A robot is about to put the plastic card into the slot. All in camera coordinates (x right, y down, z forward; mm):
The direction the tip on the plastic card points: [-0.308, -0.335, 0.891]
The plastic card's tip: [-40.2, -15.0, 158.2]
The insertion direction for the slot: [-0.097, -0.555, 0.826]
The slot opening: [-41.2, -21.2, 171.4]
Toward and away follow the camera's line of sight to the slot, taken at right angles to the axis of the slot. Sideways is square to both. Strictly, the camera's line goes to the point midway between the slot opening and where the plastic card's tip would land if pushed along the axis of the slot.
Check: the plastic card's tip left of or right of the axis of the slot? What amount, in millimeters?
1.2 mm left

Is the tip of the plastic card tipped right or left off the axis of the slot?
Left

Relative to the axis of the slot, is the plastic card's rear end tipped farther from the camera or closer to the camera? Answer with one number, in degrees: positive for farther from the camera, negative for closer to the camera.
-16

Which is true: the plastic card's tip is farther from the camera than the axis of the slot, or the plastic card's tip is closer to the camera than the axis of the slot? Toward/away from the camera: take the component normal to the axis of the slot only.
Closer
